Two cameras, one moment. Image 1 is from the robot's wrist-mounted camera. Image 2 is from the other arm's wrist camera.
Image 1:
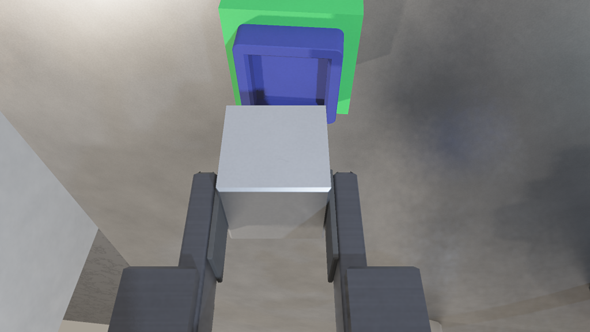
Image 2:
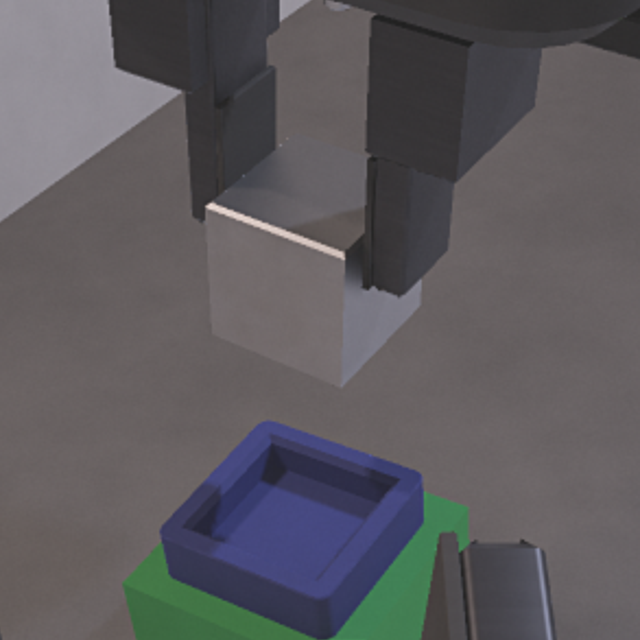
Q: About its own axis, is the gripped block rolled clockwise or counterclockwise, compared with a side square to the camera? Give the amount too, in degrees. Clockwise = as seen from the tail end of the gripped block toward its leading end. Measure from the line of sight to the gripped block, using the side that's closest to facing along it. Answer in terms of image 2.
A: clockwise, 32°
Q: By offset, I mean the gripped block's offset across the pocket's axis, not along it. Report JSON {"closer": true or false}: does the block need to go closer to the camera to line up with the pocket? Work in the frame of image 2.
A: {"closer": true}
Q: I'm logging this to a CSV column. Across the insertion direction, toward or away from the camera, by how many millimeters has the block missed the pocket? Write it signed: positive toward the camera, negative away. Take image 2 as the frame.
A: -12
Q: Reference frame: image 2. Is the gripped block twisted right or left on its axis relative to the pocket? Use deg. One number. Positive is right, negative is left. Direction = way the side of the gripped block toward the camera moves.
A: -1
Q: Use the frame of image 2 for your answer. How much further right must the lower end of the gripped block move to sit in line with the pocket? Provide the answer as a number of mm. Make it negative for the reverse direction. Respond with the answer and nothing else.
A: -9
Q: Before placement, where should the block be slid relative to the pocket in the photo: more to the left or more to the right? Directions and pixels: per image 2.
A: It should be slid more to the left.
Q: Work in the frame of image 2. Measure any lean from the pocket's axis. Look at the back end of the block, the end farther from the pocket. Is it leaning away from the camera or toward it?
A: Toward it
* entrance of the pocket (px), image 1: (288, 88)
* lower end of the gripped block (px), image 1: (277, 135)
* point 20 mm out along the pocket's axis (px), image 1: (283, 125)
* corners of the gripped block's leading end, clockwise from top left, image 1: (229, 105), (322, 105), (317, 160), (239, 160)
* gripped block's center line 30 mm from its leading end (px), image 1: (275, 213)
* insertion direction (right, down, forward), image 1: [0.09, -0.83, 0.55]
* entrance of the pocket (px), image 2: (291, 503)
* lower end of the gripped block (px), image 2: (316, 323)
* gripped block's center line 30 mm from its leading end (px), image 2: (318, 195)
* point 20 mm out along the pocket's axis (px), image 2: (282, 432)
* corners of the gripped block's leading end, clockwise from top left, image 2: (217, 336), (295, 264), (414, 309), (339, 387)
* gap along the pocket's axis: 37 mm
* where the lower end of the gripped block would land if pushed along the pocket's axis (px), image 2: (330, 461)
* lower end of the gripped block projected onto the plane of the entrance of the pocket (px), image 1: (288, 60)
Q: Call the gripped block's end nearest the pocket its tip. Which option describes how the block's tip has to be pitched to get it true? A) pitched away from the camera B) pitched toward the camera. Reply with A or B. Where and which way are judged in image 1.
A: B
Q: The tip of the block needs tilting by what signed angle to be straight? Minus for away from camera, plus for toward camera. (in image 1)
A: +2°
